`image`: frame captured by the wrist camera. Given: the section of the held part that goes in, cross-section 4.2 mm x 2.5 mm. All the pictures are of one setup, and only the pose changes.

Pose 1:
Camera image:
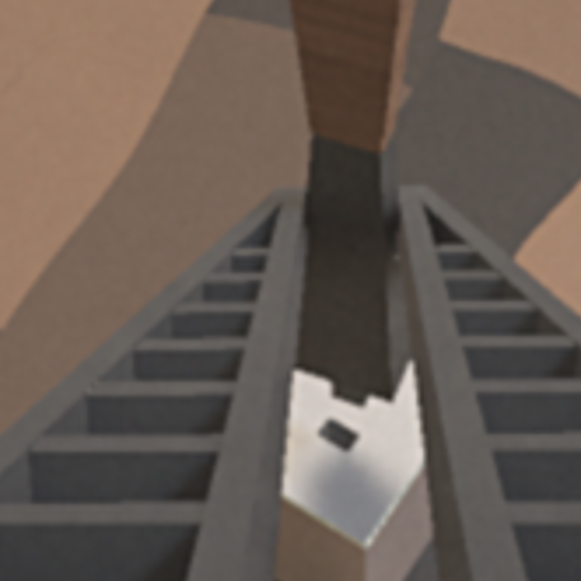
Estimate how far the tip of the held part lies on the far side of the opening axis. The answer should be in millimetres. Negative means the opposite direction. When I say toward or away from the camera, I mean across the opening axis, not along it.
0.6

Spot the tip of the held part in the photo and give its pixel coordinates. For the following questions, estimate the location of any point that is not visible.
[351, 394]

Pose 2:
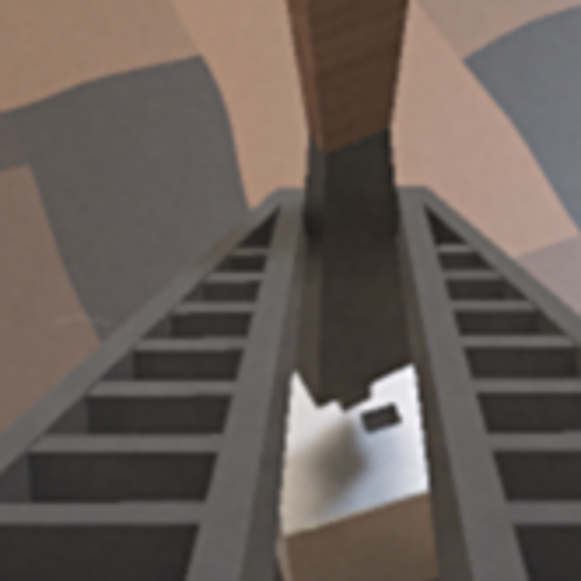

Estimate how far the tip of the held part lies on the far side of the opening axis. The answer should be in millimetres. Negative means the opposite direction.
0.7

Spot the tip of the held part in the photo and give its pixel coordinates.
[353, 398]

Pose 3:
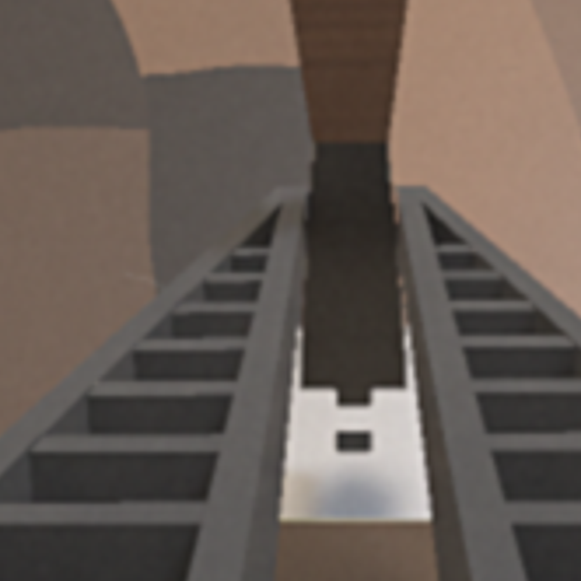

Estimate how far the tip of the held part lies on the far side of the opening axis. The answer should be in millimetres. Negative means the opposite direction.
0.1

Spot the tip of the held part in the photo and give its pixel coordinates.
[353, 398]

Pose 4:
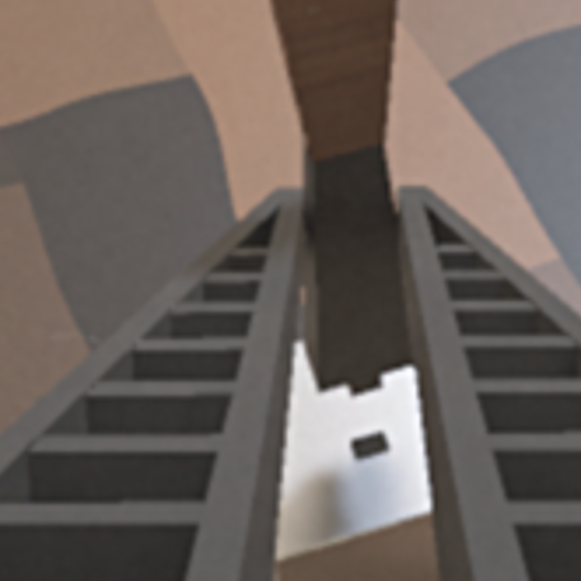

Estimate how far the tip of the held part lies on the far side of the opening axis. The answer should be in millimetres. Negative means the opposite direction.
2.6

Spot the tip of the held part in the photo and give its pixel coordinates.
[364, 384]

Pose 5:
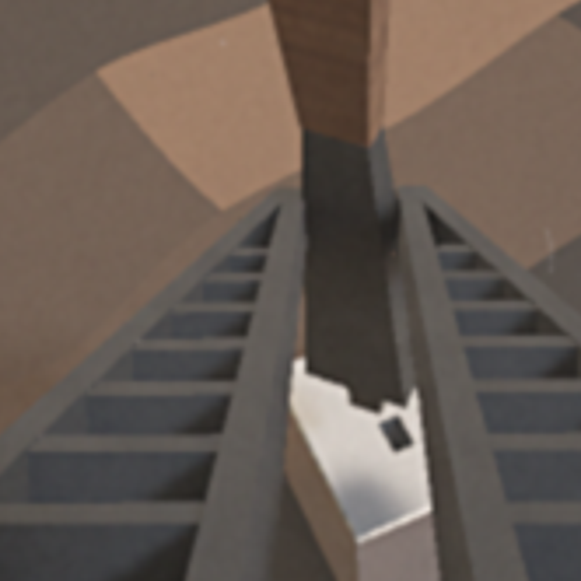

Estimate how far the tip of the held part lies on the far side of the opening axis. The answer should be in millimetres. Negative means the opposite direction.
-1.6

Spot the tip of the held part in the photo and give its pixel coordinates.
[368, 402]

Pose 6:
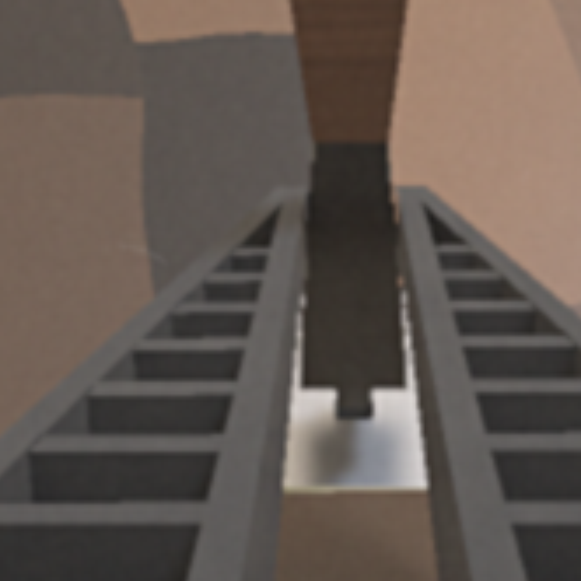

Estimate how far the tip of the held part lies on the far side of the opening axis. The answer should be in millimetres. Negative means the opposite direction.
0.0

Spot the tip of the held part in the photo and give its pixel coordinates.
[353, 398]
